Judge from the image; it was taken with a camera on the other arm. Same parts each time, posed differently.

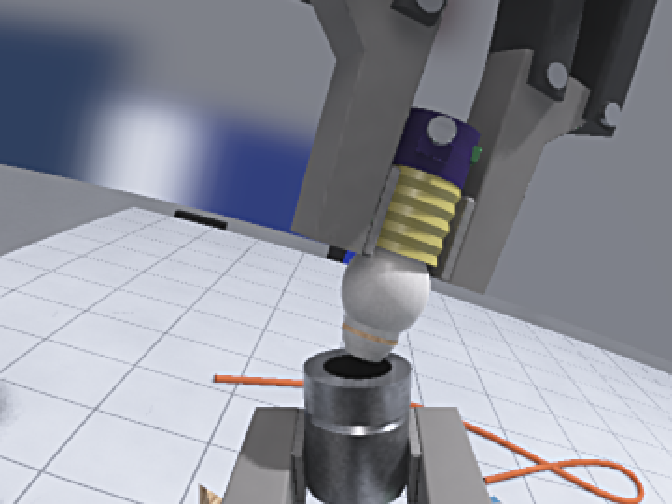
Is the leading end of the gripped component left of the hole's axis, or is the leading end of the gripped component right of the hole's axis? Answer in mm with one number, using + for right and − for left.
+0.8

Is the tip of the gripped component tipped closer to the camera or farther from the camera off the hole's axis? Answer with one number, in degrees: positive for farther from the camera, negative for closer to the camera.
-9.4

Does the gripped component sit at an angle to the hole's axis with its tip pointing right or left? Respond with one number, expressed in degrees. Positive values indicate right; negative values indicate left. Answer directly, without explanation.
-17.7
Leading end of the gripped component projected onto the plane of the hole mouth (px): (362, 361)
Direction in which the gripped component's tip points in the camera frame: [-0.31, 0.92, 0.25]

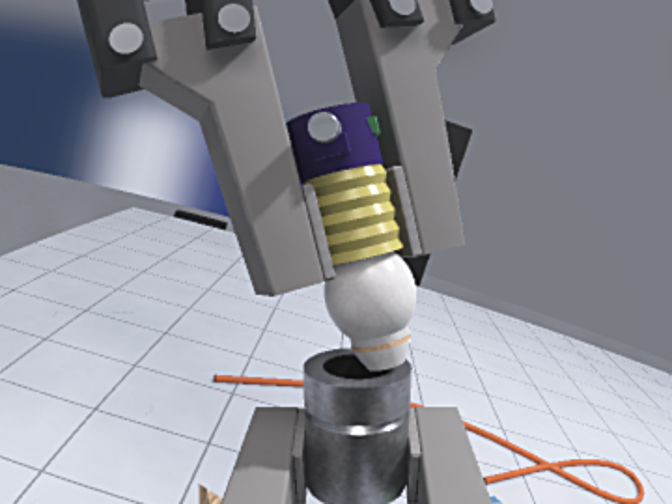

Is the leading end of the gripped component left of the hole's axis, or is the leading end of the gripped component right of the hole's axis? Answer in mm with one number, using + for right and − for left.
+4.7

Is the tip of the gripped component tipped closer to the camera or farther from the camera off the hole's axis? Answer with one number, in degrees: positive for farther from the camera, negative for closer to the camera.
-6.5

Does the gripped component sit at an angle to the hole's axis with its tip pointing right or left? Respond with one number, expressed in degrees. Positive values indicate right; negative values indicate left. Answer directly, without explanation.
+13.9
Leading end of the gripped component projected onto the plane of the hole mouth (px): (386, 369)
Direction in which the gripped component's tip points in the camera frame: [0.23, 0.93, 0.29]
